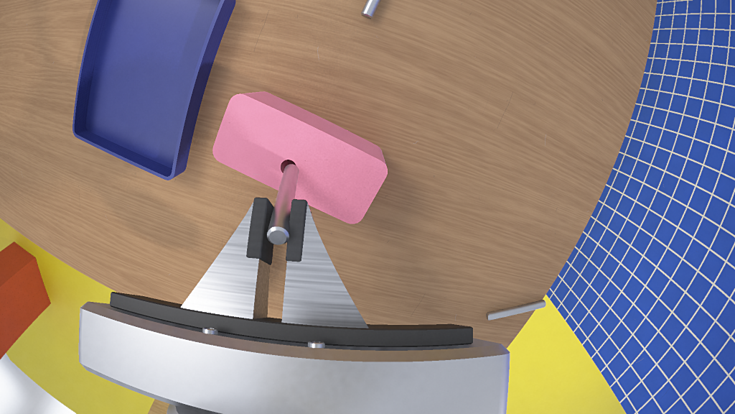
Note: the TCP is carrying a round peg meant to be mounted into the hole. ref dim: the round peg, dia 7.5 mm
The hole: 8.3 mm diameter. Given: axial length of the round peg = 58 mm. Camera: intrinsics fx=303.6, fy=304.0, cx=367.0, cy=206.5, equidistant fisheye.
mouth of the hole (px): x=288, y=167
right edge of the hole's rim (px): x=296, y=167
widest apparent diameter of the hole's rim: 16 px
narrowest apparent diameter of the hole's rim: 16 px
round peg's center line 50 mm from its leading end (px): x=280, y=224
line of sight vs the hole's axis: 20°
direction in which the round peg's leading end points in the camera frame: [-0.14, -0.48, 0.87]
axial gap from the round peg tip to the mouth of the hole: 0.6 mm
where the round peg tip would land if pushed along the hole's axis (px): x=291, y=170
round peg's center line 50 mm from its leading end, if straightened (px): x=261, y=210

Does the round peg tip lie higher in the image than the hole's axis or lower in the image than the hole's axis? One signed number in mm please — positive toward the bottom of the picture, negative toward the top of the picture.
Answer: 1.4

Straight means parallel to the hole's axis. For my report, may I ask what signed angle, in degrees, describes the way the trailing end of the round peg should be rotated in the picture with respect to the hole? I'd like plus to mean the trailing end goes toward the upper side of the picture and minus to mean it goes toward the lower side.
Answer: +6°

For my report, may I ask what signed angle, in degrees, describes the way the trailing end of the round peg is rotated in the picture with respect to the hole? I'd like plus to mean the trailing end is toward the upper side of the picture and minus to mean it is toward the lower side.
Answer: -6°

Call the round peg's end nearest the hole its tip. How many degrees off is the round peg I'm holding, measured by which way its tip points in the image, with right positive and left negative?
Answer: -7°

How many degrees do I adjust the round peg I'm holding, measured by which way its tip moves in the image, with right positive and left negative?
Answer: 7°
